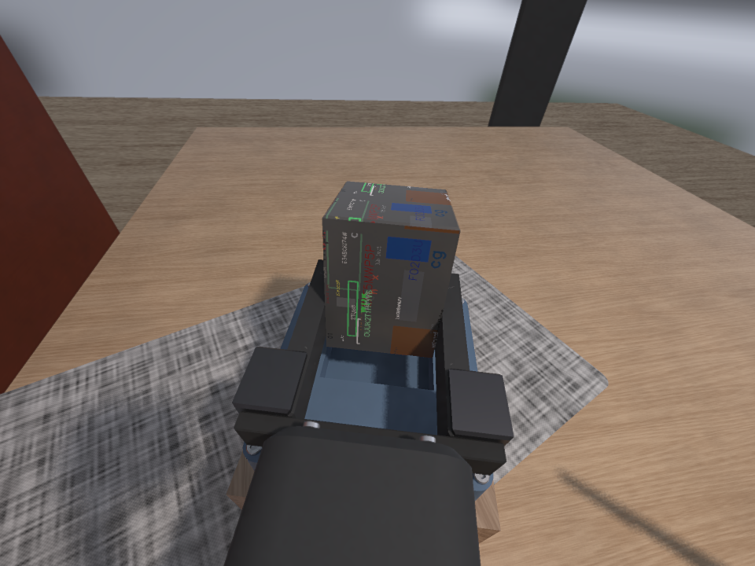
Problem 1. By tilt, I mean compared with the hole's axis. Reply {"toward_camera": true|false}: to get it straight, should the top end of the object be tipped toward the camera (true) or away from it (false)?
{"toward_camera": true}
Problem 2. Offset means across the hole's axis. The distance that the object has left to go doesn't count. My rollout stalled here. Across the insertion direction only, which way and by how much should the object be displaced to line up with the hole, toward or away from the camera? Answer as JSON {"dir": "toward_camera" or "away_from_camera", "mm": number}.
{"dir": "toward_camera", "mm": 2.1}
